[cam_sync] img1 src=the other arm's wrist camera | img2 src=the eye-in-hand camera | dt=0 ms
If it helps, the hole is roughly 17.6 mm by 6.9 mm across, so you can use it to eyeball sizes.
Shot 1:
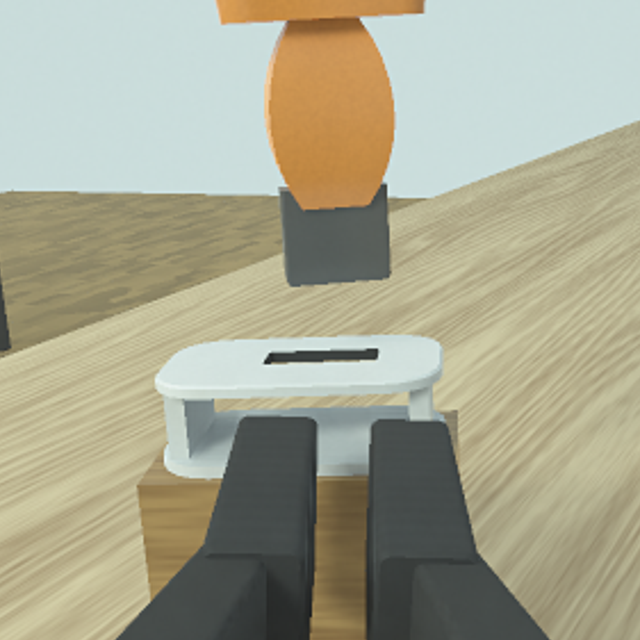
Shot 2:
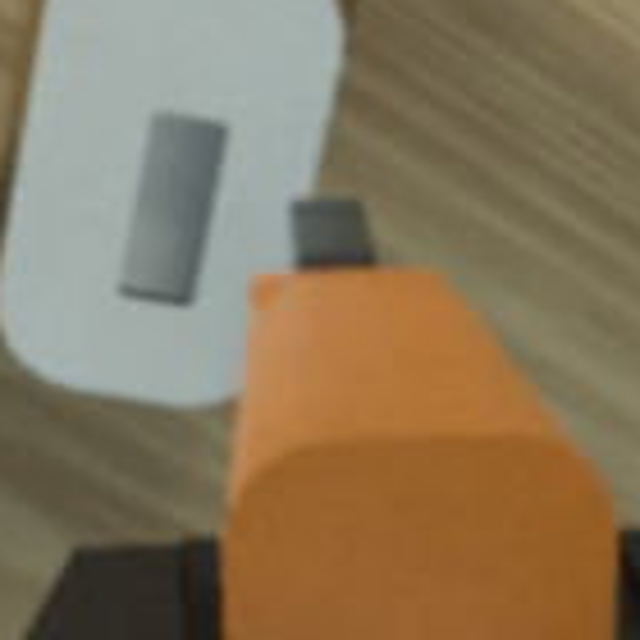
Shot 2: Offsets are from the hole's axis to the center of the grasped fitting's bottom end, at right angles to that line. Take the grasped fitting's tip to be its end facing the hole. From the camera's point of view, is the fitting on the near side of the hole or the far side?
The far side.
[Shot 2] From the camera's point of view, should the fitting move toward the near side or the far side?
Toward the near side.
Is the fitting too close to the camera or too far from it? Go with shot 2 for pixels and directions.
Too far
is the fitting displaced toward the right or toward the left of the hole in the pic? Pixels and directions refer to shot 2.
toward the right
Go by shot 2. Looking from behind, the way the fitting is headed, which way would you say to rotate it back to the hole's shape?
Clockwise.
